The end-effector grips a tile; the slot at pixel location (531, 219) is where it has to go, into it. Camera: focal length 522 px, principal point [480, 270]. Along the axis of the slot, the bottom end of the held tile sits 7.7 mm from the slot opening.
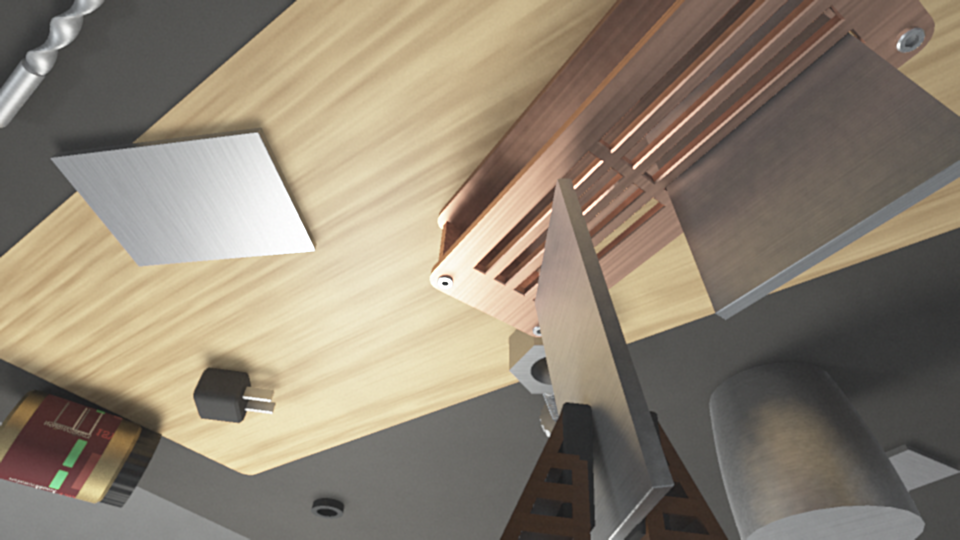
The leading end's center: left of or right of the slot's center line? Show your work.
Leading end at [550, 248], slot at [531, 219]
Gap along the axis ≈ 7.7 mm
Pushed straight in, it lands at [548, 232]
Its miss has a component of 15.8 px right
Scale that way ≈ 3.16 px/mm
Offset = 15.8 / 3.16 = 5.0 mm
Answer: Right
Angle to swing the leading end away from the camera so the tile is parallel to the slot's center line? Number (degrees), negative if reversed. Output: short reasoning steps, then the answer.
Leading end at [550, 248]
50 mm back along its center line: [588, 394]
If it were straight, that would be at [564, 385]
The difference has a component of 12.9 px farther from the camera
At about 2.28 px/mm, that's 12.9 / 2.28 = 5.7 mm
Its back end leans asin(5.7 / 50) = 7° that way, so its leading end points closer to the camera
Answer: 7
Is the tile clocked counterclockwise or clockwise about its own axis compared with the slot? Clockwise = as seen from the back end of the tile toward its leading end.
Counterclockwise
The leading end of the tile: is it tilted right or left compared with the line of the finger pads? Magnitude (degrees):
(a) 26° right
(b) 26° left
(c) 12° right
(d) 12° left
d
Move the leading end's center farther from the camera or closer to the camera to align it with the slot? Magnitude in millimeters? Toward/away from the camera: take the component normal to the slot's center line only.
5.8 mm closer
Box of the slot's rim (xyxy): [474, 152, 601, 274]
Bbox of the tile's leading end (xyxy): [534, 177, 570, 302]
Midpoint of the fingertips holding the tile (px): [604, 419]
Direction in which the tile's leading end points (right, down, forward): [-0.10, -0.75, 0.65]
